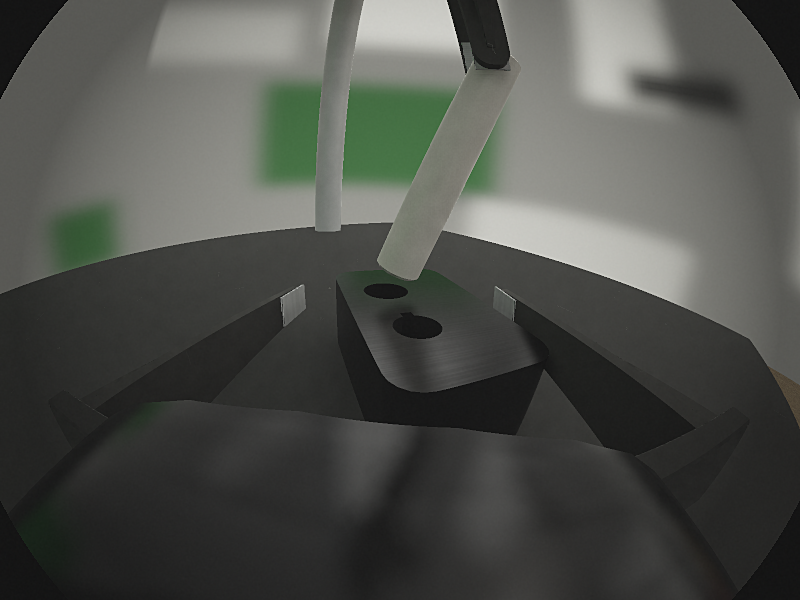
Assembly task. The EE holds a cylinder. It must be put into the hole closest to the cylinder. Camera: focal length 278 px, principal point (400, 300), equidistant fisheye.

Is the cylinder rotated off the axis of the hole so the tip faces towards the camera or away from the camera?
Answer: Away
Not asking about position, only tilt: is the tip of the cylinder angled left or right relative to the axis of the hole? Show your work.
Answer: Tip at (396, 270)
50 mm back along its center line: (449, 160)
If it were straight, that would be at (404, 149)
The difference has a component of 45.5 px right
At about 2.59 px/mm, that's 45.5 / 2.59 = 17.6 mm
Its top leans asin(17.6 / 50) = 21° that way, so its tip points left
Final answer: Left
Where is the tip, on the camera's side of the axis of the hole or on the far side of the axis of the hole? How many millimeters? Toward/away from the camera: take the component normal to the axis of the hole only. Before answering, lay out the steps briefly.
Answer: Tip at (396, 270), hole at (385, 290)
Gap along the axis ≈ 9.6 mm
Pushed straight in, it lands at (395, 292)
Its miss has a component of 1.4 px towards the camera
Scale that way ≈ 0.81 px/mm
Offset = 1.4 / 0.81 = 1.7 mm
Final answer: 1.7 mm to the camera's side
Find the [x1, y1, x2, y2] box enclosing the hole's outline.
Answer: [363, 283, 408, 298]
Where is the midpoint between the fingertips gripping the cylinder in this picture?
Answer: (489, 81)
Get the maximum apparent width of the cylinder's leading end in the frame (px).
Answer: 38
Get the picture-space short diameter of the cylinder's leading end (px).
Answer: 12
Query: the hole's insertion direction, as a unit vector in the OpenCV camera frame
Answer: [-0.06, 0.92, 0.38]
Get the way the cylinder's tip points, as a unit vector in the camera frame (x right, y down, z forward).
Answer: [-0.41, 0.83, 0.39]
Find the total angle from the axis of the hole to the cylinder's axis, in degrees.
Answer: 21
